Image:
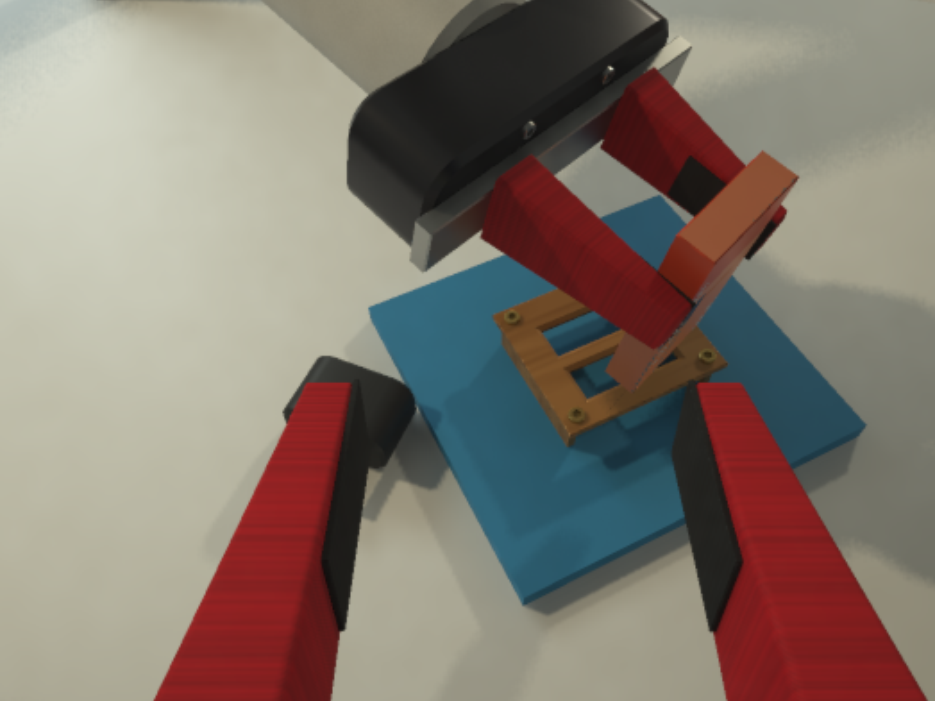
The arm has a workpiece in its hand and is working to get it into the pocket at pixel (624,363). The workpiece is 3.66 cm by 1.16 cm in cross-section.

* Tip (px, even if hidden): [652, 347]
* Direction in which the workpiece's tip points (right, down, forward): [-0.07, 0.40, 0.91]
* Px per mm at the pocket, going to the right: 2.8
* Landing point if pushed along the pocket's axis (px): [644, 375]
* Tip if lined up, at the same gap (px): [630, 335]
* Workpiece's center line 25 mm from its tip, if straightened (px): [664, 300]
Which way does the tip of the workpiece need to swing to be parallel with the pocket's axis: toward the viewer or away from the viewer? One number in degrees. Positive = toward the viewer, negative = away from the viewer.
+8
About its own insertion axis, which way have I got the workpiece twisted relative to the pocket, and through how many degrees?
Counterclockwise, through 21 degrees.
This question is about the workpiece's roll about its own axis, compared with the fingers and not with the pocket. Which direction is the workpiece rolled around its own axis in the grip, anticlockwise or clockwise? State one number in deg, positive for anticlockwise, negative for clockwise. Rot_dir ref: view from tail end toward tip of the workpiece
+1
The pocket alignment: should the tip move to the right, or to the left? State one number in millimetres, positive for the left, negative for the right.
+8.0
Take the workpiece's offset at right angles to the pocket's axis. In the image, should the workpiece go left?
Yes
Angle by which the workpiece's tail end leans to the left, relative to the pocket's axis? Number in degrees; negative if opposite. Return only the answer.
-8
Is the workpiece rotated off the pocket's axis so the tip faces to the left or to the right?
Left
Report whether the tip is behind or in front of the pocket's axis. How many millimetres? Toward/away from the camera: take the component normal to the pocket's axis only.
3.0 mm in front
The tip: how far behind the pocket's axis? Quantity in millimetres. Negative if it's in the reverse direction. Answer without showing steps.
-3.0
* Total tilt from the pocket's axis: 12°
